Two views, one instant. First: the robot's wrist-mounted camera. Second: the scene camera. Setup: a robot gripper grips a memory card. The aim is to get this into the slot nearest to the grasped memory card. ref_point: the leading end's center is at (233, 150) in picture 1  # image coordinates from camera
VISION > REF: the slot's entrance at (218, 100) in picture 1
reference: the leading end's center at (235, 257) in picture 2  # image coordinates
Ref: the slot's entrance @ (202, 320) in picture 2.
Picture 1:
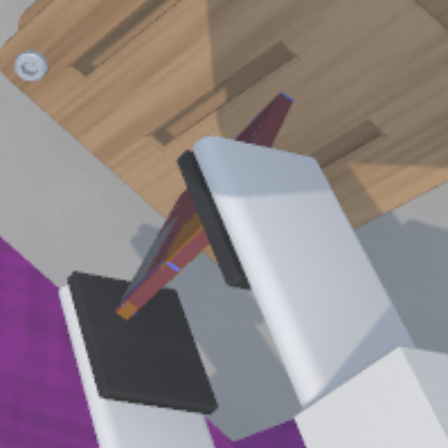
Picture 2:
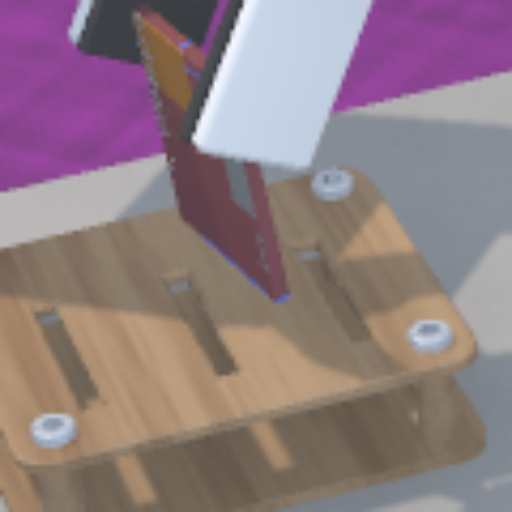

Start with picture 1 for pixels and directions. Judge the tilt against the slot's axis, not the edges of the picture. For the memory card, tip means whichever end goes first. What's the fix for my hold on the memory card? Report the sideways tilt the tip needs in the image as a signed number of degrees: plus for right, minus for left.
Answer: -7°

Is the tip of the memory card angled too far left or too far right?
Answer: Too far right

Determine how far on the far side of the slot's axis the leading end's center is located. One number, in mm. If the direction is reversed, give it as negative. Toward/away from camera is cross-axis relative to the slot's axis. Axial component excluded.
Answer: 3

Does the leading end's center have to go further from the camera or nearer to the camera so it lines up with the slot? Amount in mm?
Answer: Nearer, 3 mm

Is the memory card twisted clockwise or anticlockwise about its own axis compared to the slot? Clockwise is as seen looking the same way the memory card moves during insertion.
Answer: Anticlockwise

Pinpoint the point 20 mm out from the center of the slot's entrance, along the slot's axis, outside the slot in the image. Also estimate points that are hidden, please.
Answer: (199, 169)

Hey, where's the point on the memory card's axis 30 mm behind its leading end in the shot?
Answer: (175, 259)

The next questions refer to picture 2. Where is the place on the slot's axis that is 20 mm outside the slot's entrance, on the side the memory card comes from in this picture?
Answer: (185, 181)

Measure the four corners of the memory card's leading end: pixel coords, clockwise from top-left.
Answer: (181, 219), (195, 211), (290, 297), (276, 305)

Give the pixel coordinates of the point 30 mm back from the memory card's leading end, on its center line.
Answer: (188, 59)

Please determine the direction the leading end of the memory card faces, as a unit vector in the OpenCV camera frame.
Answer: [0.20, 0.89, 0.41]

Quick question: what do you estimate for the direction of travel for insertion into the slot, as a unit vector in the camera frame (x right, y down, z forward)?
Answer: [0.11, 0.94, 0.33]

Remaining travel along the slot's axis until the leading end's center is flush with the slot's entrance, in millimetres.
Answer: 8 mm

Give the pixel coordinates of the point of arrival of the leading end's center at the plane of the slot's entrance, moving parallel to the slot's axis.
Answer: (241, 312)

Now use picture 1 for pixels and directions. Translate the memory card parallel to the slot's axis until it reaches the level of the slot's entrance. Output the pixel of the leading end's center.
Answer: (240, 123)
